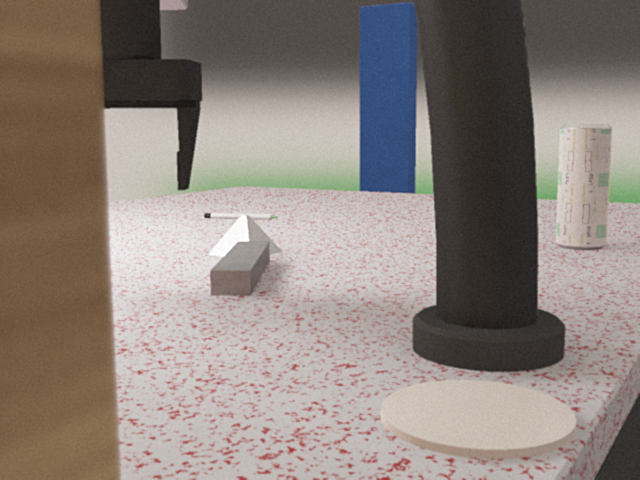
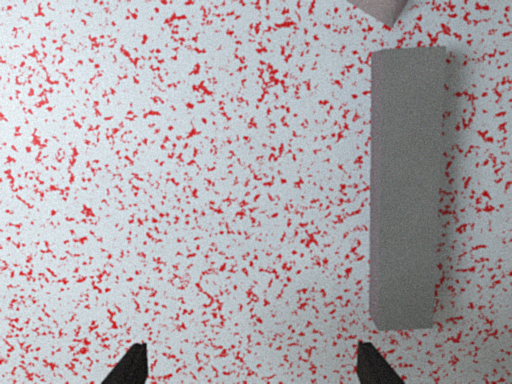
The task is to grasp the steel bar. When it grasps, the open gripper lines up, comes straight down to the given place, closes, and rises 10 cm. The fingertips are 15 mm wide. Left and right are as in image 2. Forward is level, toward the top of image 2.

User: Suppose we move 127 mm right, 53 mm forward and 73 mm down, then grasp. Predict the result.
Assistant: A finger hits the steel bar on the way in.
